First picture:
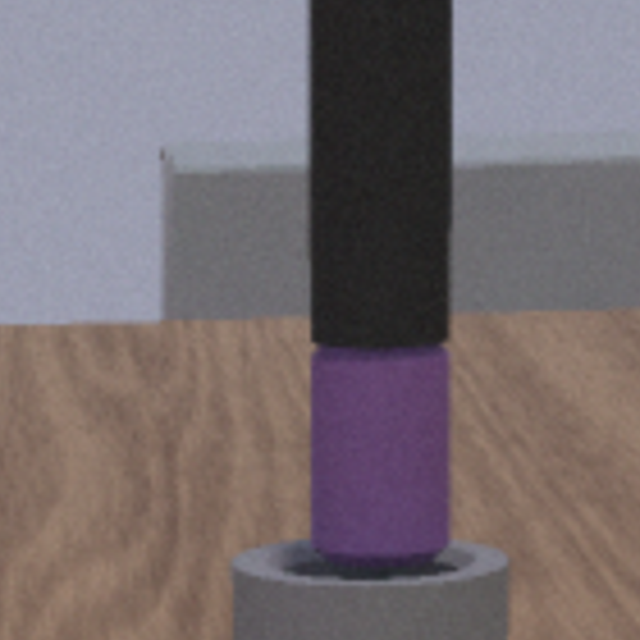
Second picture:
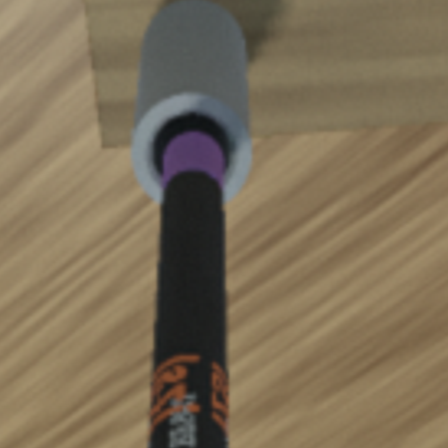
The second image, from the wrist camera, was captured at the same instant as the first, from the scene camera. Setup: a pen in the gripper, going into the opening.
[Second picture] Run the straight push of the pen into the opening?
Yes. It's lined up and straight, so push it straight in.
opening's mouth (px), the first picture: [370, 560]
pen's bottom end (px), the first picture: [380, 558]
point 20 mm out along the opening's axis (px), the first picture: [369, 256]
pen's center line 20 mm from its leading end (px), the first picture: [380, 254]
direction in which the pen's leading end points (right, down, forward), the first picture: [0.03, 0.96, 0.28]
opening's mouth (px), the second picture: [191, 155]
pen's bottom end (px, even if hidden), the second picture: [193, 159]
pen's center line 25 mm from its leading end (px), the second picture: [192, 233]
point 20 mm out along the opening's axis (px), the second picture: [190, 213]
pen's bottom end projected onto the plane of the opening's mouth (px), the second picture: [193, 159]
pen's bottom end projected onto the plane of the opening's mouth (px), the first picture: [380, 560]
